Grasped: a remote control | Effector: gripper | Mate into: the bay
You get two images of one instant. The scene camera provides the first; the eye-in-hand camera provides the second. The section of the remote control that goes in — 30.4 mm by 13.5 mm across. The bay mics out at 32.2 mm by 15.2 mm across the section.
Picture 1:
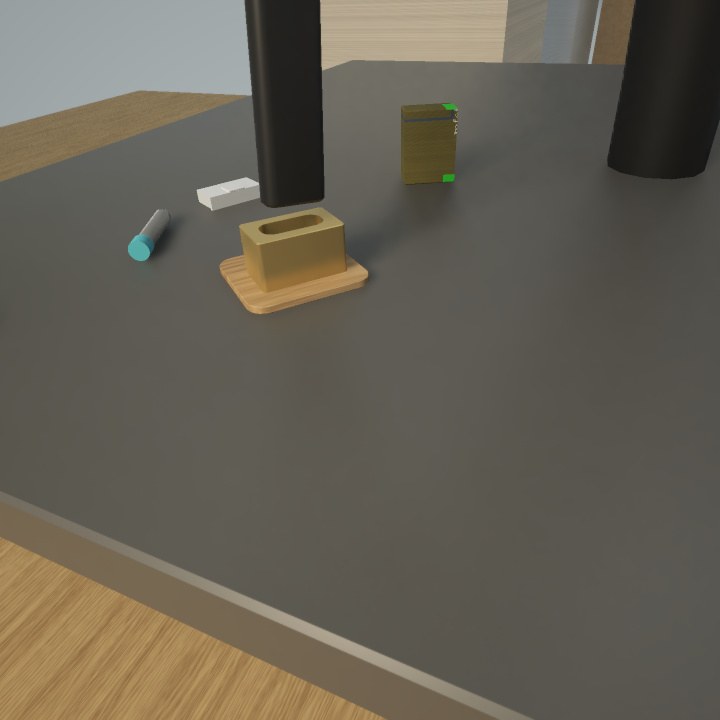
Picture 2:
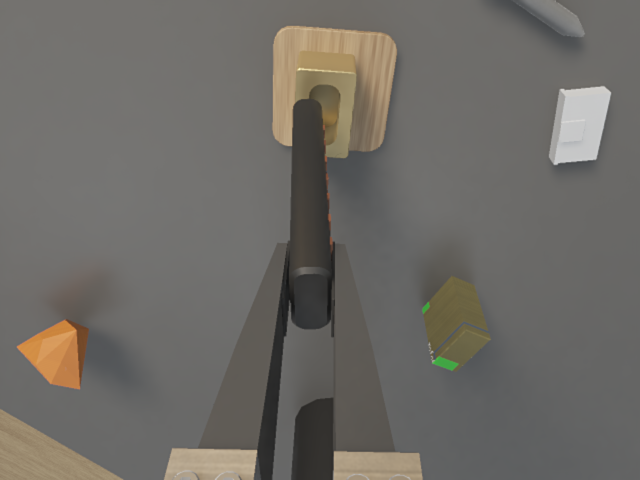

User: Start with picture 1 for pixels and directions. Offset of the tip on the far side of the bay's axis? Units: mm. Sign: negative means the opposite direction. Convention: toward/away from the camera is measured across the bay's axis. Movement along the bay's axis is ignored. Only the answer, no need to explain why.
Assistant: -6.8
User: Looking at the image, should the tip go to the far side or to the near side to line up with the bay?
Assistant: Far side
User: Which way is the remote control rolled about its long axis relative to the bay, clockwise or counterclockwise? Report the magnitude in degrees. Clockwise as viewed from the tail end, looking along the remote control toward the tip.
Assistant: Counterclockwise, 4 degrees
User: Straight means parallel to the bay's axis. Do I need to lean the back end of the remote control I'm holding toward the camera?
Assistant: Yes.
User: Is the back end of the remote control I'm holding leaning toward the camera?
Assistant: No.
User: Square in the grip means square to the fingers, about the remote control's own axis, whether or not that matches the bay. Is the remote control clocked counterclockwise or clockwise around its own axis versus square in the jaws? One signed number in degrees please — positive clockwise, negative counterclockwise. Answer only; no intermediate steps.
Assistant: 0
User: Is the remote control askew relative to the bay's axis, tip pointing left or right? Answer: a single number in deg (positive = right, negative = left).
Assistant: -4
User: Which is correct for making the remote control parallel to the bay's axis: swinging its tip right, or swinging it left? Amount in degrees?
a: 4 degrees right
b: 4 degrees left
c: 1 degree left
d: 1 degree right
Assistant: a
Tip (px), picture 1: [293, 202]
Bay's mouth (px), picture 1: [291, 224]
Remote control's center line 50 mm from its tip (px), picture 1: [287, 82]
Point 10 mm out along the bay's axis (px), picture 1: [288, 204]
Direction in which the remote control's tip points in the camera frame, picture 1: [-0.01, 0.86, 0.50]
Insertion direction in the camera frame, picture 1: [0.04, 0.82, 0.58]
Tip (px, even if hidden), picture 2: [307, 126]
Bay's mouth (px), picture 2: [323, 116]
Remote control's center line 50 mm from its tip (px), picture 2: [308, 192]
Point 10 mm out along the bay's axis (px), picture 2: [323, 125]
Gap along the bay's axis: 13.2 mm
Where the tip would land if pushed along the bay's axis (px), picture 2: [308, 114]
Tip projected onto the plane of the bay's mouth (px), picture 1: [296, 229]
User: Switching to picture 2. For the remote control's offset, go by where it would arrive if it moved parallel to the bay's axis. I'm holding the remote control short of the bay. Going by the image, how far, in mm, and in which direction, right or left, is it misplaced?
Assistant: 7.2 mm, left
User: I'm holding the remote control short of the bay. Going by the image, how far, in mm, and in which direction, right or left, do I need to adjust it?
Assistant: 7.2 mm, right
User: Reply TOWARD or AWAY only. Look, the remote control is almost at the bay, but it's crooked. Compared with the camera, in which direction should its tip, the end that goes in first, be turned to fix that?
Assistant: AWAY
